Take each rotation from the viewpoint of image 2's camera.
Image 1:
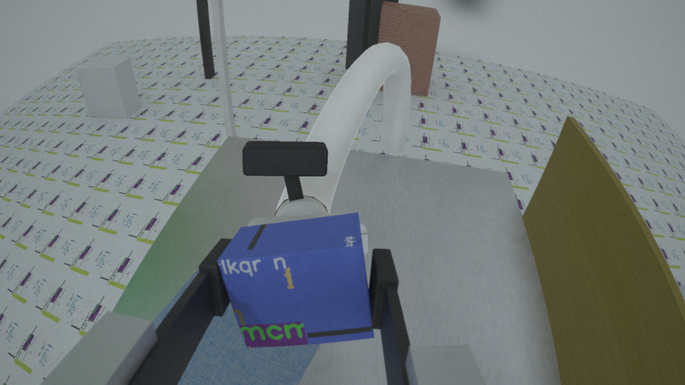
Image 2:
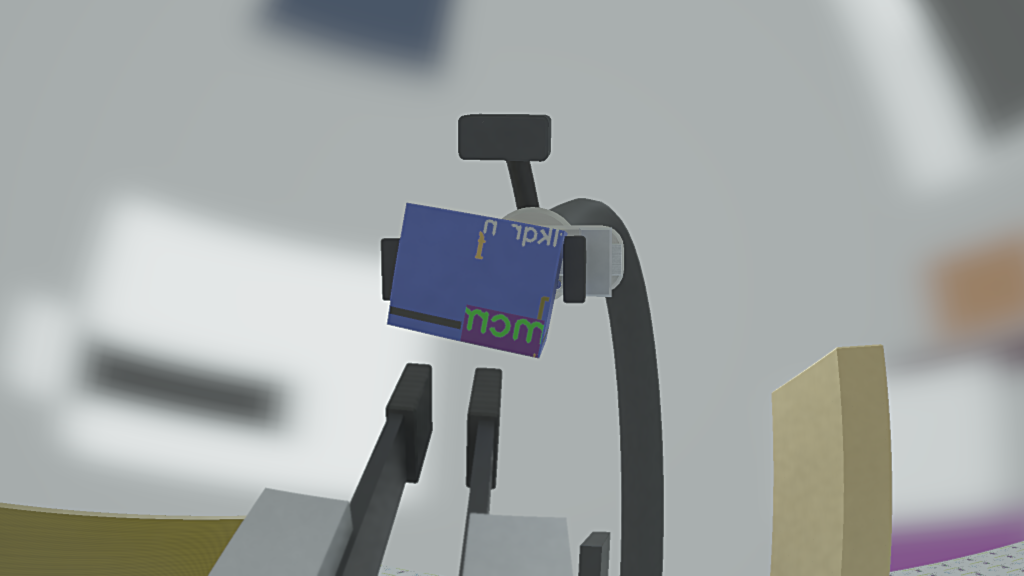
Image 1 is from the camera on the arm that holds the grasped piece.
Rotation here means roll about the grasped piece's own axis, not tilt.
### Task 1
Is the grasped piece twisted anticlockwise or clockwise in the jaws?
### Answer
Clockwise

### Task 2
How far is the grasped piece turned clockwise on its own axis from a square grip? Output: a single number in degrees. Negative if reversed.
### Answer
11
